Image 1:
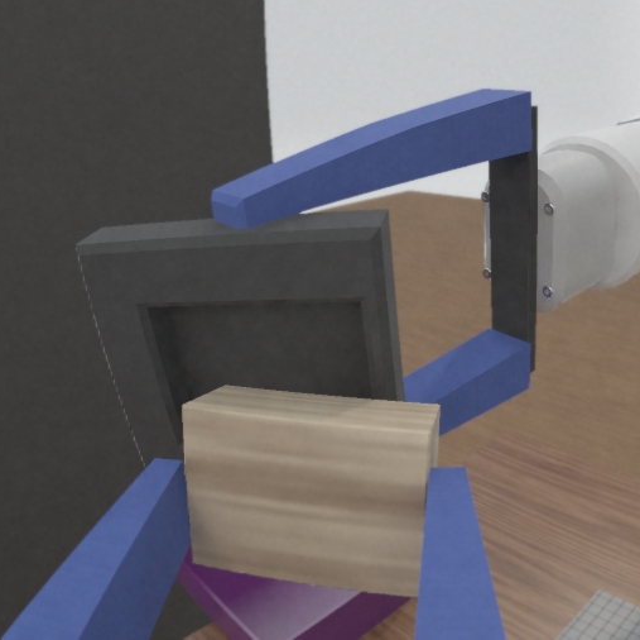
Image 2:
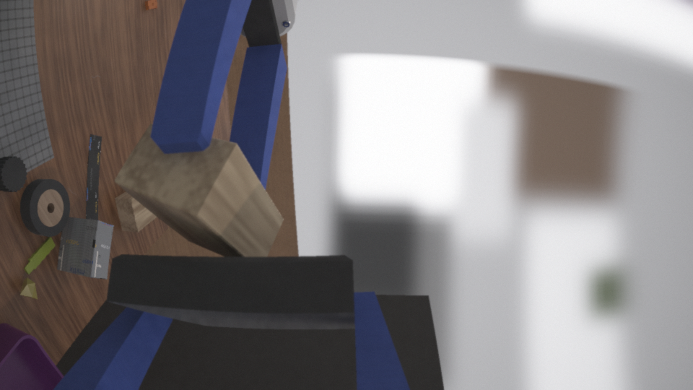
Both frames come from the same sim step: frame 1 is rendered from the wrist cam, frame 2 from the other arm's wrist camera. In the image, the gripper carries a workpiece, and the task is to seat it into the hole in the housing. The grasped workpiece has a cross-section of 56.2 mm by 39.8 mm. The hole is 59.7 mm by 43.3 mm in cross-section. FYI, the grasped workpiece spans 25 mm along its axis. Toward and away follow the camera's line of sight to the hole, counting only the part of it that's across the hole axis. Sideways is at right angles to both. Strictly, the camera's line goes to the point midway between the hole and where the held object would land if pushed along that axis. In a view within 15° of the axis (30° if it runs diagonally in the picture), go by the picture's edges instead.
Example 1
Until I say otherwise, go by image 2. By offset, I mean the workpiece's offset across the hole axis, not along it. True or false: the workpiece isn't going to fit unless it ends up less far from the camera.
False
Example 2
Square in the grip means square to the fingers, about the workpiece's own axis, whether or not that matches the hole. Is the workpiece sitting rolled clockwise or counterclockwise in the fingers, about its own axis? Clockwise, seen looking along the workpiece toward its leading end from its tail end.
clockwise
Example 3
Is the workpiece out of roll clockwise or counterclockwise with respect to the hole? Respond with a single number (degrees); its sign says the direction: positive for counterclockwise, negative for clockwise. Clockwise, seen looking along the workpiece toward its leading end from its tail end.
-4.7
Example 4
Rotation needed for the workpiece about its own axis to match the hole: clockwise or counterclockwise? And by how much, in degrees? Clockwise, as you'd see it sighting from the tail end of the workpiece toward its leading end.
counterclockwise, 4.7°
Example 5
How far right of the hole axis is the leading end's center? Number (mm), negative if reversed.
-24.2
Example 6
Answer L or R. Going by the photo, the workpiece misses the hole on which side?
L
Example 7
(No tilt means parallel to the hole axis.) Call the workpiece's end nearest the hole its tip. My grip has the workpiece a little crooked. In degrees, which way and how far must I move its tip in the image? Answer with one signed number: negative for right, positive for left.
-20.3°
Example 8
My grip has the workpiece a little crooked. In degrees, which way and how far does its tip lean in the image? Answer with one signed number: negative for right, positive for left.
20.3°
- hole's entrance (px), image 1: (259, 381)
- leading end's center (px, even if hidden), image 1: (327, 470)
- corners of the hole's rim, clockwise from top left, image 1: (143, 310), (359, 305), (377, 448), (182, 442)
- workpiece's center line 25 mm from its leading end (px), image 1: (299, 506)
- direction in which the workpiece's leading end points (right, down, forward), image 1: [0.04, -0.04, 1.00]
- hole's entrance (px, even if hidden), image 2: (250, 279)
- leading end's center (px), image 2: (191, 231)
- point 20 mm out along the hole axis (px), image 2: (253, 231)
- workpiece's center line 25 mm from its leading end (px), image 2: (221, 175)
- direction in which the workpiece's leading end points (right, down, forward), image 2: [-0.34, 0.85, -0.41]
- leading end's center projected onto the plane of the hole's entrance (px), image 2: (187, 267)
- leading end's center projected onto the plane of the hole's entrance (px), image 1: (337, 438)
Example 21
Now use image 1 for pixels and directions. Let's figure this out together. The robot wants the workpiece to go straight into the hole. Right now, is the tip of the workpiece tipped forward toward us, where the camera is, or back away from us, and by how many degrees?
Back away from us, 18.6 degrees.
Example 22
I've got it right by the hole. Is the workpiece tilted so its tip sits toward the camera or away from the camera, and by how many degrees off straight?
Tip away from the camera, 18.6°
